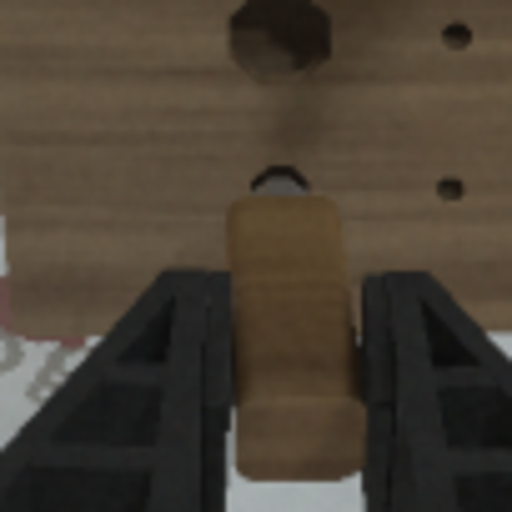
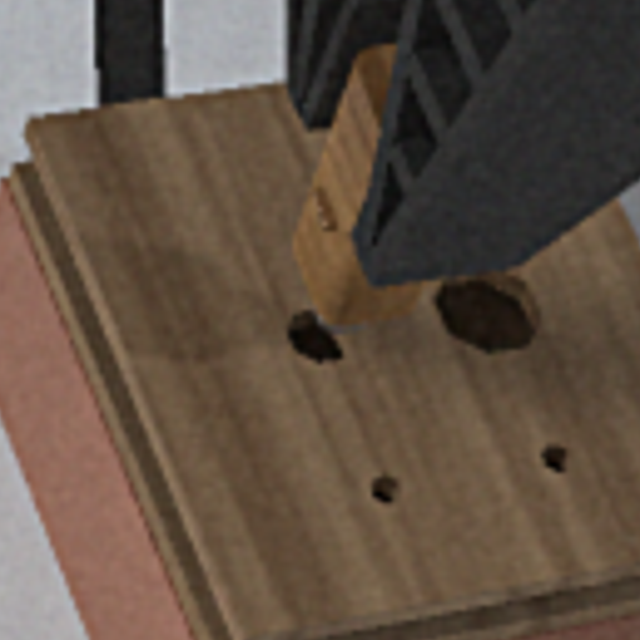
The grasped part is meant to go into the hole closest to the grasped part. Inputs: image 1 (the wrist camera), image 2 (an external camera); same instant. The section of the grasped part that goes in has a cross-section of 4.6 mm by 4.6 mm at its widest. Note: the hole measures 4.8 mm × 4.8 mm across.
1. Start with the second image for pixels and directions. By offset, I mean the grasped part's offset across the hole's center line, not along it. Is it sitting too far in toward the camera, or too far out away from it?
Too far out away from it
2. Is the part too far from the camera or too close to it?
Too far from the camera, by 0.8 mm.
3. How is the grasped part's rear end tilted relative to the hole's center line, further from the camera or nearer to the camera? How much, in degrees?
Nearer, 5°
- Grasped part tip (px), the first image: (279, 195)
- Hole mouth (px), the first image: (280, 191)
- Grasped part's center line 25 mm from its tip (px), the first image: (296, 397)
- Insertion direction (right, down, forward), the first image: [0.00, -0.33, 0.94]
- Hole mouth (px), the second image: (318, 336)
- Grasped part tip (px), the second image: (339, 314)
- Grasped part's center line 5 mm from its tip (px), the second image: (352, 278)
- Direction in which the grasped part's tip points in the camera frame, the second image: [-0.24, 0.49, 0.84]
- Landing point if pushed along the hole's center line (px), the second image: (331, 332)
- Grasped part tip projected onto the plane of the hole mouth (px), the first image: (279, 180)
